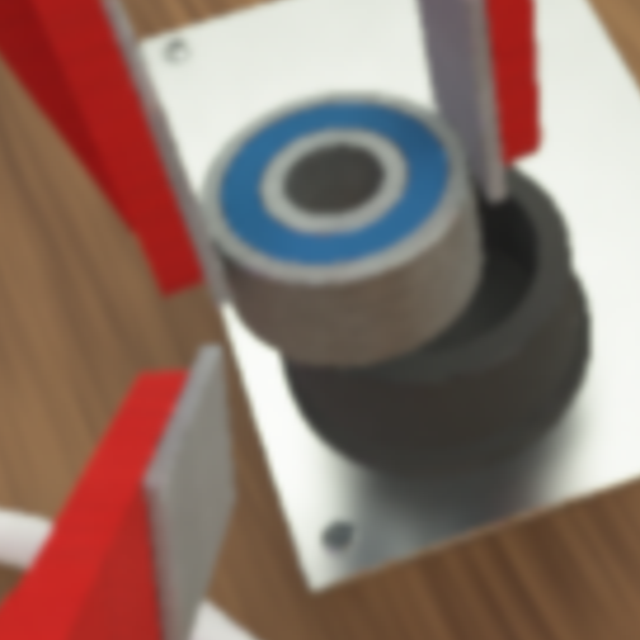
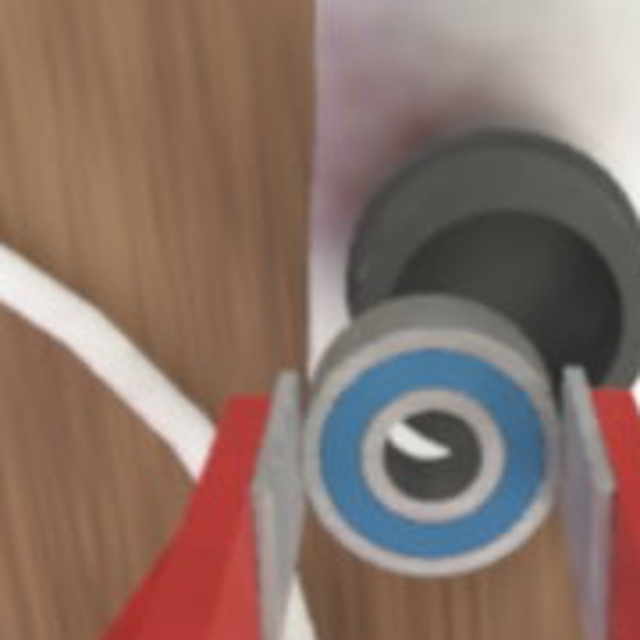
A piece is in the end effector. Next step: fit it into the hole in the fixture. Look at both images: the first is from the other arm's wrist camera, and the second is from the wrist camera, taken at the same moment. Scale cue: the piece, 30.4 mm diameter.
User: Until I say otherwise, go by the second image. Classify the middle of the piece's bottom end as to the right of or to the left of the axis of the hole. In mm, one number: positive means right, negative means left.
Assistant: -10

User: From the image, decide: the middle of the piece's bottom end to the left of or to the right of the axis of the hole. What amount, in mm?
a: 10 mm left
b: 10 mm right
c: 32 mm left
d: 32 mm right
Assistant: a

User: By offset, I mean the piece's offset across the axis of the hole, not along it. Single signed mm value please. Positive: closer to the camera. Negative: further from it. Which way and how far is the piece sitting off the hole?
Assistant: -6

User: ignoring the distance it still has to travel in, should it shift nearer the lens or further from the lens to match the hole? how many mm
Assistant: nearer the lens, 6 mm

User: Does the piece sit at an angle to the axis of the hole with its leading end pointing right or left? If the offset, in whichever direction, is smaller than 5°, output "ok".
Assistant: ok

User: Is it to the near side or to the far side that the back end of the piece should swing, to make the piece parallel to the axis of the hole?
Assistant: far side

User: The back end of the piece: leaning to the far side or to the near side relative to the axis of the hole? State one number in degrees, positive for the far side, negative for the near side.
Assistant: -3.4
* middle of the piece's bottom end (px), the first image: (353, 265)
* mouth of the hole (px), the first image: (420, 257)
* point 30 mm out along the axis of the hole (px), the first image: (388, 85)
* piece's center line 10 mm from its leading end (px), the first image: (339, 204)
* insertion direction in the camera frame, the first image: [0.09, 0.58, 0.81]
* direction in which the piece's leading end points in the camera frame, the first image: [0.09, 0.63, 0.77]
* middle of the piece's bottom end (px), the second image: (429, 413)
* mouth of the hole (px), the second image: (505, 325)
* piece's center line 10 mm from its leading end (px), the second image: (431, 444)
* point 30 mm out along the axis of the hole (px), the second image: (521, 420)
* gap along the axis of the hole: 12 mm
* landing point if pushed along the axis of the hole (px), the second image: (429, 377)
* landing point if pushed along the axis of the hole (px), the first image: (368, 325)

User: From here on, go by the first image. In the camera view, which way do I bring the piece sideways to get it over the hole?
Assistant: To the right

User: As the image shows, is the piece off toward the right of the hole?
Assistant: No
